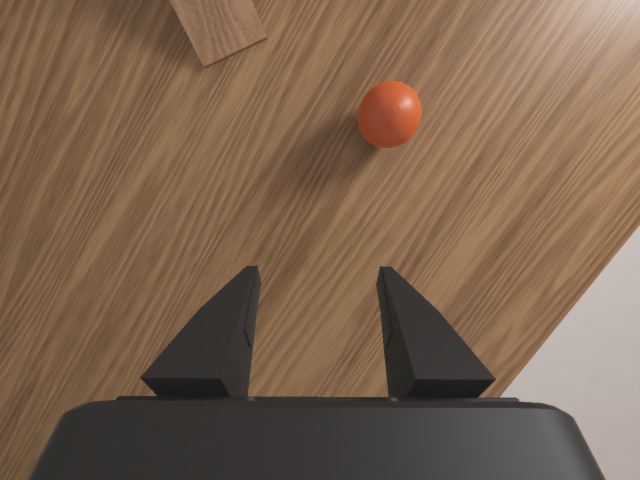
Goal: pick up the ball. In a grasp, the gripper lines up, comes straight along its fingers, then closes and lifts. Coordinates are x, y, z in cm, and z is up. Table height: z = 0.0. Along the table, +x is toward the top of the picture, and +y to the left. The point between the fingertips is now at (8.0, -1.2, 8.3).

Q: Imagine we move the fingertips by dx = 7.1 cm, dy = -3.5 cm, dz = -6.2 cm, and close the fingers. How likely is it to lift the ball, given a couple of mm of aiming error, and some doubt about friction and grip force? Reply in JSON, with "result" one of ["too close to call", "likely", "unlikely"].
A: {"result": "likely"}

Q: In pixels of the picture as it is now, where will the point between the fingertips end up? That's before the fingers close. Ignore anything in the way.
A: (383, 118)
